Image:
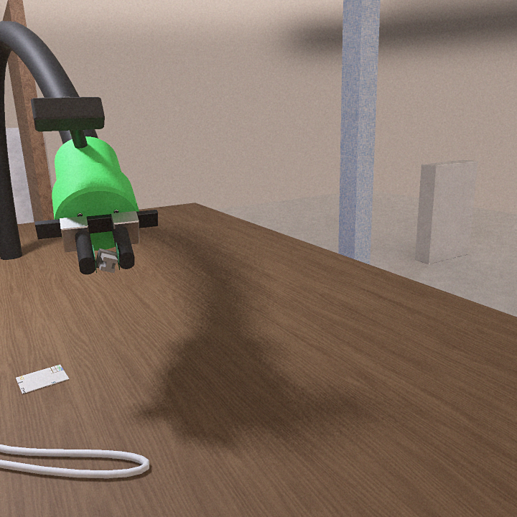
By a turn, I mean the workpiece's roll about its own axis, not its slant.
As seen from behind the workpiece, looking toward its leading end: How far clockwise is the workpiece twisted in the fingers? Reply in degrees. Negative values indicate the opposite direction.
-21
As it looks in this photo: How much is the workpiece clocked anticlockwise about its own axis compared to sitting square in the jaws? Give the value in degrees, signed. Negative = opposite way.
-21
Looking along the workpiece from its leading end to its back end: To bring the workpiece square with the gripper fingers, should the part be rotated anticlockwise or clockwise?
Anticlockwise
